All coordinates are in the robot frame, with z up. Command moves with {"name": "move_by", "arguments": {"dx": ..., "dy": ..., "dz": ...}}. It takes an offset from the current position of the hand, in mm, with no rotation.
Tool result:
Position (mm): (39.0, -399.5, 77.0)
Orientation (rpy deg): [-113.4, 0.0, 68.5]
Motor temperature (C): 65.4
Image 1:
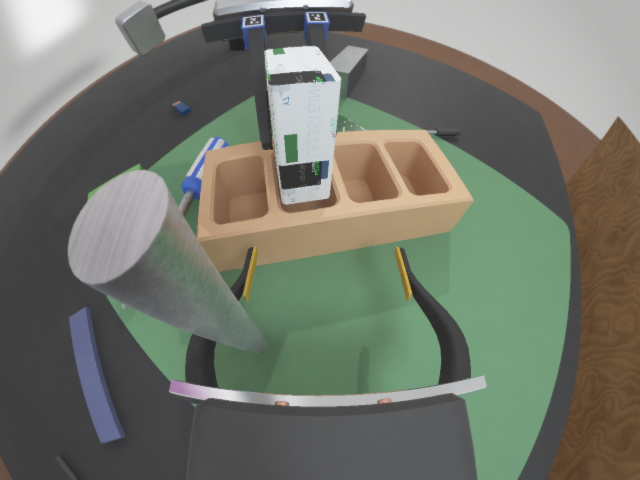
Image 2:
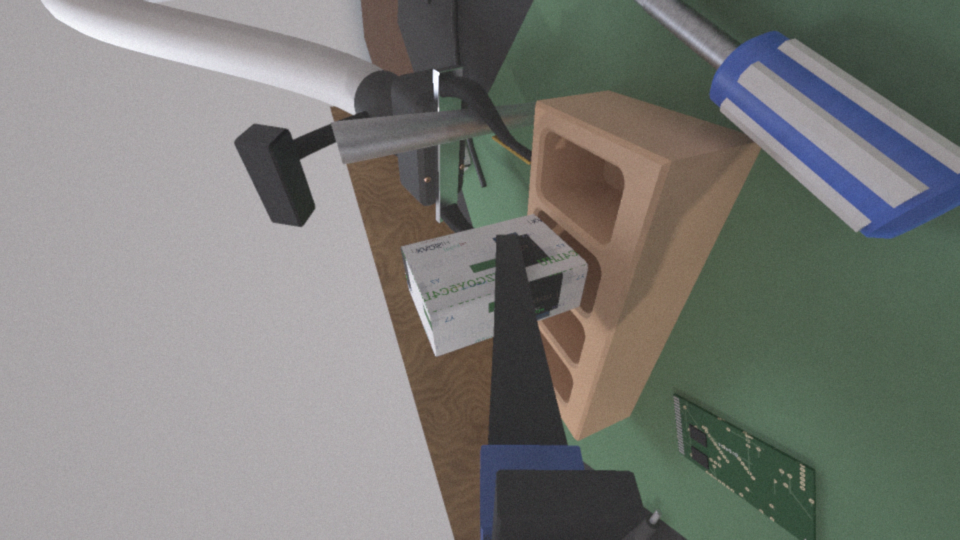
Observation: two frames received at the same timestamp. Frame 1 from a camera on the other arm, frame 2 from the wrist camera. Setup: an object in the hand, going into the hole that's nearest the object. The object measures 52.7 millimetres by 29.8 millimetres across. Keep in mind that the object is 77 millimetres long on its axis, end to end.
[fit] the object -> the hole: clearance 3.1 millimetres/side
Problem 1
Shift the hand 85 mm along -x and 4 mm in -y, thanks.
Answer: {"name": "move_by", "arguments": {"dx": -85.0, "dy": -4.0, "dz": 0.0}}
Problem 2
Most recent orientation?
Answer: [-113.4, 0.0, 68.5]
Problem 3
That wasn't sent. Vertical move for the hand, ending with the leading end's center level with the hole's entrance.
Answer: {"name": "move_by", "arguments": {"dx": 0.0, "dy": 0.0, "dz": -3.4}}
